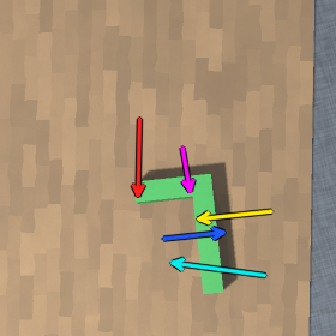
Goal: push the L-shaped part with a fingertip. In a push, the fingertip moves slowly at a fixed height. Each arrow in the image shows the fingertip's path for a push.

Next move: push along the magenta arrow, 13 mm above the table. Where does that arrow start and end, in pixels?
From [182, 148] to [189, 190]

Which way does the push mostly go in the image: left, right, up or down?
down

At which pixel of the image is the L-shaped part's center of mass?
[193, 219]

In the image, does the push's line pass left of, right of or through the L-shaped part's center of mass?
Through it

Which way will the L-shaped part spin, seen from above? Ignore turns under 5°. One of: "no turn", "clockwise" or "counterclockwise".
no turn
